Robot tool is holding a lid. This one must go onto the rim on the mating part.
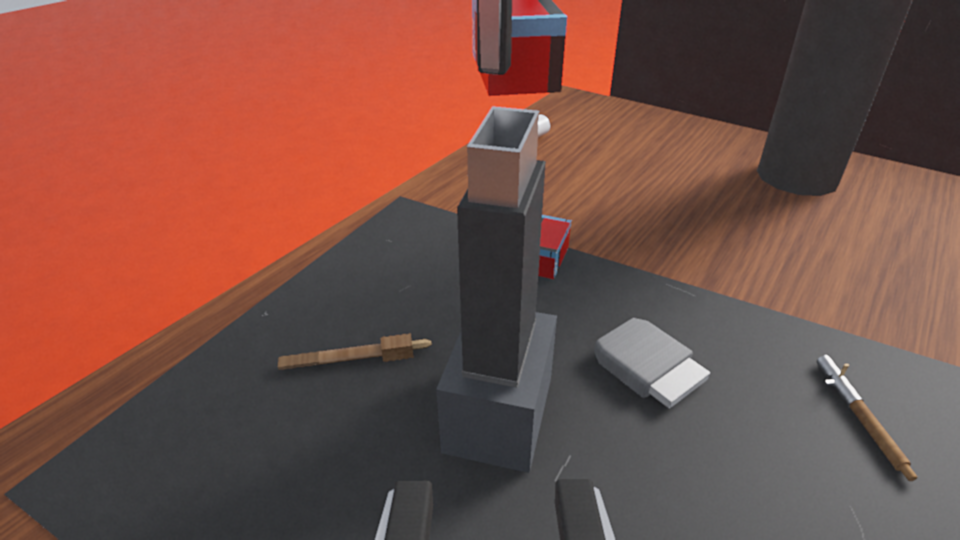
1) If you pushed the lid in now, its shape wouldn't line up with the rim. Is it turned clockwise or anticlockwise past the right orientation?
It's turned anticlockwise past it.
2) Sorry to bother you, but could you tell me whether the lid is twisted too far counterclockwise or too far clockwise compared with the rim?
Counterclockwise
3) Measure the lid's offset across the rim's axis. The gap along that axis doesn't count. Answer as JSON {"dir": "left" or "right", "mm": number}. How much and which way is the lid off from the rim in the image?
{"dir": "right", "mm": 2}
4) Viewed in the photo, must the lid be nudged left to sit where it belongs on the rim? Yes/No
Yes
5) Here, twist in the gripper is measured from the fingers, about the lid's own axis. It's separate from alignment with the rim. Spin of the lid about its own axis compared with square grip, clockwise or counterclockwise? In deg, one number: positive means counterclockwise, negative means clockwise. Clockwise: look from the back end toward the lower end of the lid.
22
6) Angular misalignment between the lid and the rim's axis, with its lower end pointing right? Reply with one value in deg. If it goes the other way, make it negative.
0
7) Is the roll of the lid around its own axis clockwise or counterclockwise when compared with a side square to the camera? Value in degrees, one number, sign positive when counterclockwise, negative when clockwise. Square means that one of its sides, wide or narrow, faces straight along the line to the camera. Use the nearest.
10
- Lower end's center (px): [513, 72]
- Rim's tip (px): [505, 127]
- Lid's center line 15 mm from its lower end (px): [515, 16]
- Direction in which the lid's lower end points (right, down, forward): [0.01, 0.79, 0.61]
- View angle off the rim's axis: 66 degrees
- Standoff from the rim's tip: 17 mm
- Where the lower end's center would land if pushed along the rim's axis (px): [512, 127]
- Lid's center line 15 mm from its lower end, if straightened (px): [515, 16]
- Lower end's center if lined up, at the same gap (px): [506, 72]
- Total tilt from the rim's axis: 0 degrees
